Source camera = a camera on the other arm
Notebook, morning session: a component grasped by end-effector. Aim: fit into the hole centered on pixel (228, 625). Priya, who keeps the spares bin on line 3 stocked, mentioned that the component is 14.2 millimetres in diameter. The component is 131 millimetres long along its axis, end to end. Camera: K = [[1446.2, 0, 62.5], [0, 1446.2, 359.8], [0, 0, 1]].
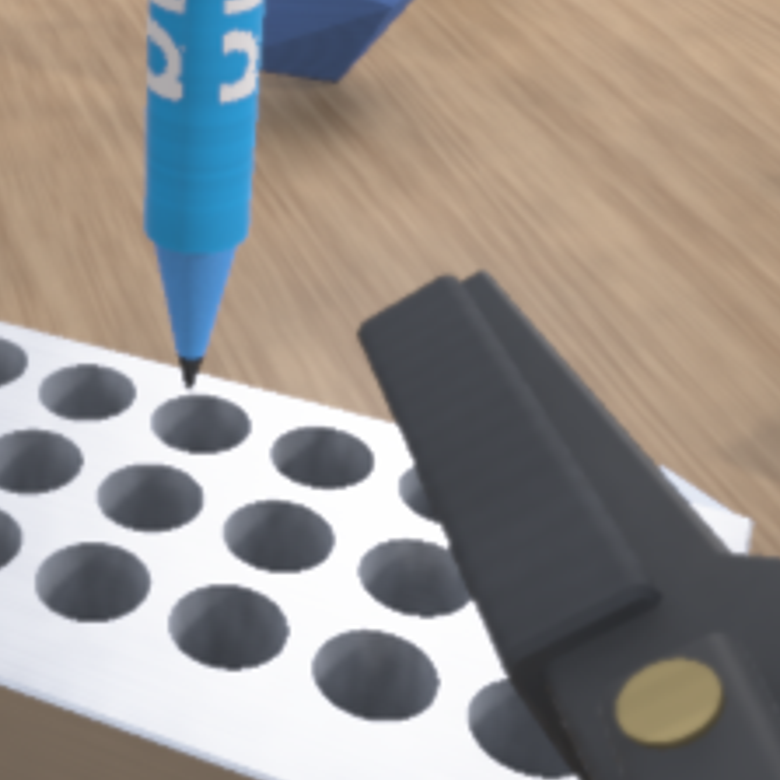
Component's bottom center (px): (189, 387)
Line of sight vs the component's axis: 54 degrees
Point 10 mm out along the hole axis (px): (232, 575)
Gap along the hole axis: 30.0 mm
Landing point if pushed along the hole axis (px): (182, 542)

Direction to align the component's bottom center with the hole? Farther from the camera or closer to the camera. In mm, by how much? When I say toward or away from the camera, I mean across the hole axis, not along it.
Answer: 17.5 mm closer
